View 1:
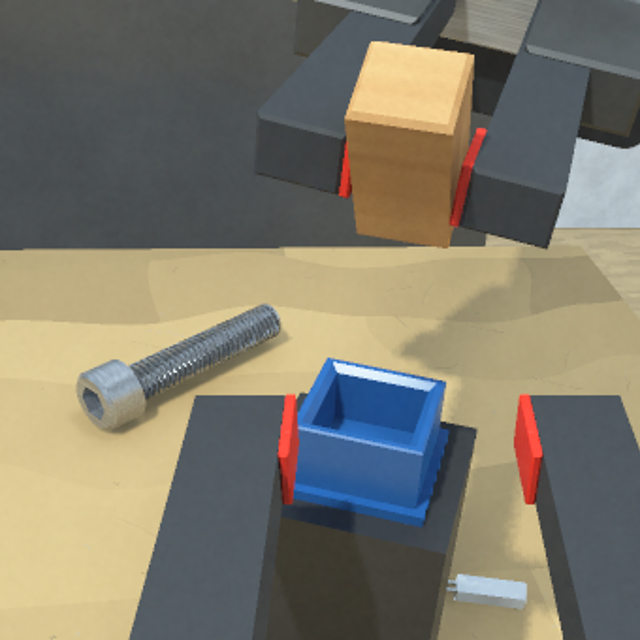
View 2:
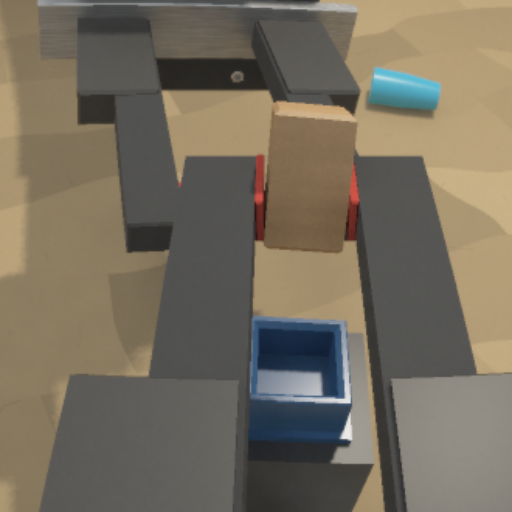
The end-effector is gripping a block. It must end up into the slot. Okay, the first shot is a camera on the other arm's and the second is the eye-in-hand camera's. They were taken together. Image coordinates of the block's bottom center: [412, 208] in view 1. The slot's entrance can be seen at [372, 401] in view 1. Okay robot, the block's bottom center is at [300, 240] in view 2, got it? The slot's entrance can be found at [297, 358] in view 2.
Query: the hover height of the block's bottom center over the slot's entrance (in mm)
40.0 mm

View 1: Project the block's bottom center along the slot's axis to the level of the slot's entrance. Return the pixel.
[390, 407]

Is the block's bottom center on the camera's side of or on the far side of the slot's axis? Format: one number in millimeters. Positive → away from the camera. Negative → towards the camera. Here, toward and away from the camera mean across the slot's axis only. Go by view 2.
+0.1

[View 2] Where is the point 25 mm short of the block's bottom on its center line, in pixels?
[312, 113]

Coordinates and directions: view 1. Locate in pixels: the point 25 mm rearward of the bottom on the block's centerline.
[410, 87]

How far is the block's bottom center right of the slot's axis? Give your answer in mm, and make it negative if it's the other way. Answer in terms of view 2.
-3.7

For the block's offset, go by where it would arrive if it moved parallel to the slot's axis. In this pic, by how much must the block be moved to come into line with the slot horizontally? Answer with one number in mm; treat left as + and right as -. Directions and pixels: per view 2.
-3.7 mm

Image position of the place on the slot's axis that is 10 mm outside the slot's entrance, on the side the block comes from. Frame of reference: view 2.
[302, 333]

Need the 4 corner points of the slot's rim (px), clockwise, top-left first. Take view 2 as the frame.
[259, 324], [335, 328], [339, 393], [257, 390]

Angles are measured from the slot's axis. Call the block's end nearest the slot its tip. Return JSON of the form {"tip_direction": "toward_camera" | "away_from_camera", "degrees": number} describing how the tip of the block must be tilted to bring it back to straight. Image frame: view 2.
{"tip_direction": "away_from_camera", "degrees": 27.9}

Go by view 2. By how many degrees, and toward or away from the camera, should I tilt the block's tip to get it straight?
27.9 degrees, away from the camera.

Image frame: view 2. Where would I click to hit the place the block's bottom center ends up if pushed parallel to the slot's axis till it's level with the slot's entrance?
[282, 355]

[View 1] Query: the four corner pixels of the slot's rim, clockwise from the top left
[337, 366], [429, 385], [410, 440], [310, 419]

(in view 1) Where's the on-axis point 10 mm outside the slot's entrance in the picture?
[376, 357]

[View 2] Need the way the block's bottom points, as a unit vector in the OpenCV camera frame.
[-0.09, 0.96, 0.25]

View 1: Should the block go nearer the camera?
No

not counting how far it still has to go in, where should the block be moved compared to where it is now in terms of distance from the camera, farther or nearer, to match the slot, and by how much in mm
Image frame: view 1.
farther, 1.2 mm
